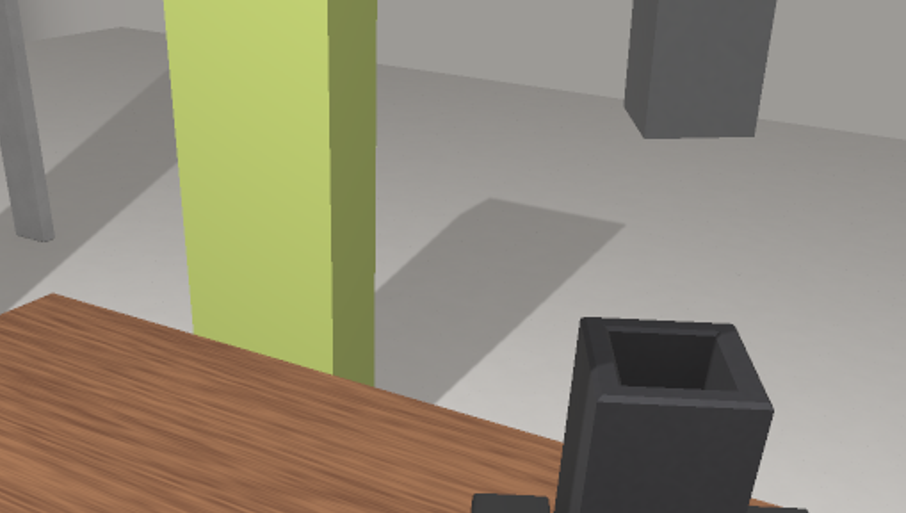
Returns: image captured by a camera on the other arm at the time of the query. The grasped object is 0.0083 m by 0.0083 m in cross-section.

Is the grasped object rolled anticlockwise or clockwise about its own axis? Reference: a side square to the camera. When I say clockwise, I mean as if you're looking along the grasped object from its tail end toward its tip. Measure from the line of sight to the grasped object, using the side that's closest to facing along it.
anticlockwise

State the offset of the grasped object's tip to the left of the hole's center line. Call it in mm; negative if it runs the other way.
+2

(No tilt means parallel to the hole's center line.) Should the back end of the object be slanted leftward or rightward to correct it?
It should be slanted rightward.

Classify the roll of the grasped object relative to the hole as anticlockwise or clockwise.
anticlockwise

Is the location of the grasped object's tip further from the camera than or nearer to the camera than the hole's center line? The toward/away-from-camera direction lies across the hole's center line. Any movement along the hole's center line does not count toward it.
further
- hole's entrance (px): [671, 356]
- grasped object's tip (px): [686, 121]
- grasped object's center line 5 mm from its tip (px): [694, 54]
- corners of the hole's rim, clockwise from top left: [608, 327], [716, 332], [740, 389], [622, 383]
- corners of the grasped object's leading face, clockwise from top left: [623, 106], [724, 104], [754, 136], [644, 139]
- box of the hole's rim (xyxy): [608, 327, 740, 389]
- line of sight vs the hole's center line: 62°
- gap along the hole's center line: 17 mm
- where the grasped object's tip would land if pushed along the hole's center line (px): [652, 311]
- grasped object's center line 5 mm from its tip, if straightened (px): [698, 54]
